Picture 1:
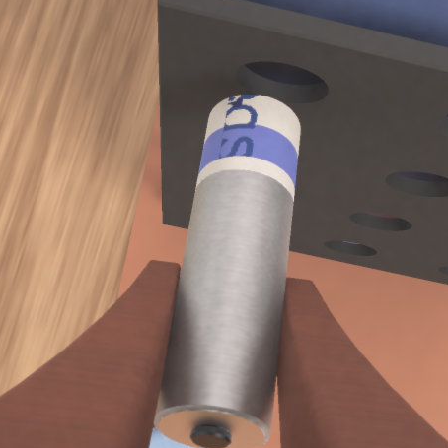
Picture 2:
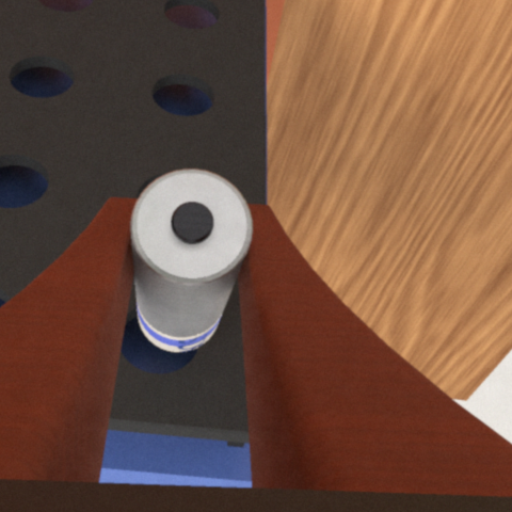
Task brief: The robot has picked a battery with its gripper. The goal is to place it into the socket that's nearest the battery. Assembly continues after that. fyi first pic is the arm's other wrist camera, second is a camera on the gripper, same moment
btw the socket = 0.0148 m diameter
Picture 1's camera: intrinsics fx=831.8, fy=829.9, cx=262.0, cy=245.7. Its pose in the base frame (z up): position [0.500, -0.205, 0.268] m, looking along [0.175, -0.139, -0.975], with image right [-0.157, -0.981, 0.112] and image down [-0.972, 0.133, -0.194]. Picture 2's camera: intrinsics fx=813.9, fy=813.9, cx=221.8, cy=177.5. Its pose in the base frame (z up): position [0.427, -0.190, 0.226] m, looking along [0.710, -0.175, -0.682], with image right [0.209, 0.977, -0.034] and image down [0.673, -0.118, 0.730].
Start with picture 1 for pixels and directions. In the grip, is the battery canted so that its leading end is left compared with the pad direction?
No

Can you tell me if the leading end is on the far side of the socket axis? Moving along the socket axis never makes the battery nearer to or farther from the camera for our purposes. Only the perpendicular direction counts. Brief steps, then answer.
Picture 1: leading end at (254, 125), socket at (281, 83)
Picture 2: leading end at (178, 310), socket at (158, 336)
Let g be the gap along the axis, d the offset away from picture 1's camera, and s the offset to the right in picture 1
s ≈ -2.9 mm
In picture 1 it looks 7.0 mm out along the axis: 0.92 g + 0.4 d = 7.0
In picture 2 it looks 4.8 mm out along the axis: 0.53 g + 0.85 d - 0.08 s = 4.8
Solving: g = 7.2 mm, d = 0.9 mm
Answer: Yes

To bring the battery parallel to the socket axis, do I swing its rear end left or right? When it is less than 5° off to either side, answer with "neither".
neither

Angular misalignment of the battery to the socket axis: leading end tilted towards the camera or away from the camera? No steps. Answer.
Away

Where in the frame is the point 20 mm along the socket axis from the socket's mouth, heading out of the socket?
(257, 205)

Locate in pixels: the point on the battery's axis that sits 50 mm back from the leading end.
(211, 431)

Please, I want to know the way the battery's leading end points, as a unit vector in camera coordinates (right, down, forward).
[0.10, -0.82, 0.56]

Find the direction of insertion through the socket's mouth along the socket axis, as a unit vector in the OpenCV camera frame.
[0.19, -0.96, 0.21]

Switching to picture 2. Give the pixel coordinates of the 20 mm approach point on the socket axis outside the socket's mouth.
(168, 270)

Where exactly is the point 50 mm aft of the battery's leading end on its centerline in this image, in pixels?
(192, 224)

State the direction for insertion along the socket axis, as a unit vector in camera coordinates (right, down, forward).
[-0.14, 0.67, 0.73]

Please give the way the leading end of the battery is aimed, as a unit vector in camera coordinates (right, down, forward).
[-0.08, 0.35, 0.93]

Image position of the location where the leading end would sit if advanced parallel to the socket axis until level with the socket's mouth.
(174, 333)

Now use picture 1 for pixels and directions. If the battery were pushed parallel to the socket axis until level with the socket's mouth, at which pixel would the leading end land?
(263, 82)
